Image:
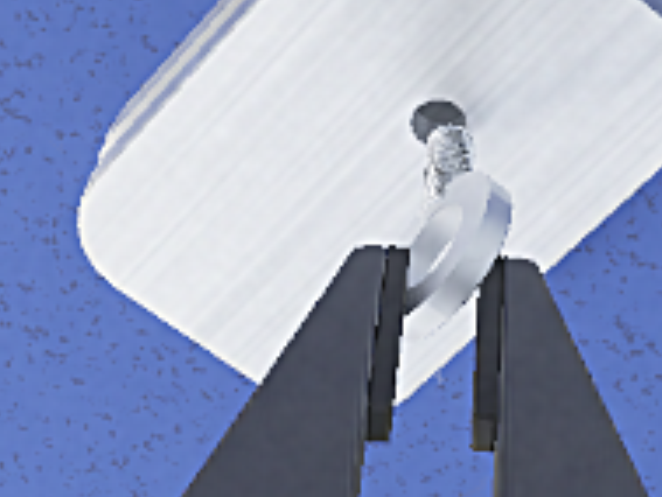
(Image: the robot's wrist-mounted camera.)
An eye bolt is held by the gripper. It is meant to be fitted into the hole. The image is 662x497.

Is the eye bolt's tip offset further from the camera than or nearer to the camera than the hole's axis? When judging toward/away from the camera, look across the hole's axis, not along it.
further
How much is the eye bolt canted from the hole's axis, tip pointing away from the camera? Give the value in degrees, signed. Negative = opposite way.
0.6
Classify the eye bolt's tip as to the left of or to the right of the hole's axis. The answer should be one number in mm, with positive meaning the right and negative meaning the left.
1.7
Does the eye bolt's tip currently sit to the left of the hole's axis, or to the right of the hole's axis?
right
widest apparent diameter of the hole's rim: 57 px
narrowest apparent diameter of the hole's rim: 48 px
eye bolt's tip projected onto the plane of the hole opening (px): (451, 132)
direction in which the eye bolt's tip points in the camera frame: [0.06, -0.44, 0.90]
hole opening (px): (438, 124)
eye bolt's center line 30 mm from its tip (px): (438, 291)
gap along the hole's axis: 2.9 mm
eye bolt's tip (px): (450, 144)
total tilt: 0.6 deg
